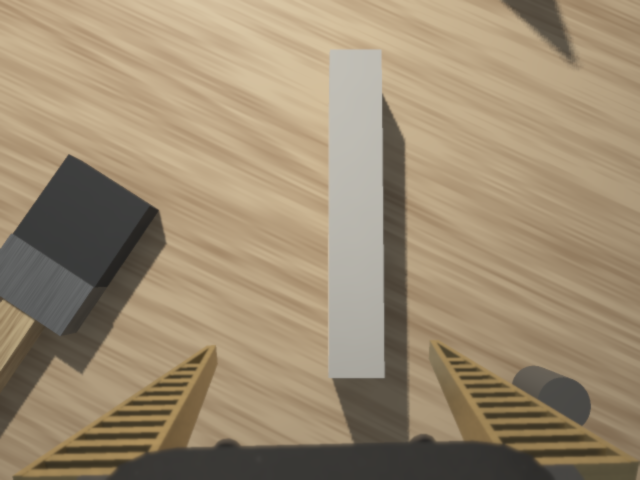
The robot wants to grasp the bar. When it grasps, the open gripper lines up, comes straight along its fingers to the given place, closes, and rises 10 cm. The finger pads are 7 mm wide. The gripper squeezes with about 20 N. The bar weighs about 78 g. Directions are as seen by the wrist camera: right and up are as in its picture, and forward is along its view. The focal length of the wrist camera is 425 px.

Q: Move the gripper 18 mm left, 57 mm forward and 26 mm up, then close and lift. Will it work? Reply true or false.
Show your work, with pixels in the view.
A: Open fingertips: (208, 263) and (358, 259)
Their height above the table: 14 mm
Way in: a finger hits the bar at (361, 276).
Answer: false

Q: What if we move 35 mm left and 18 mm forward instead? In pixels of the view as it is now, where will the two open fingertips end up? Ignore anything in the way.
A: (134, 341) and (322, 337)

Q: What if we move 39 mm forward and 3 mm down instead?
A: (239, 336) and (404, 332)
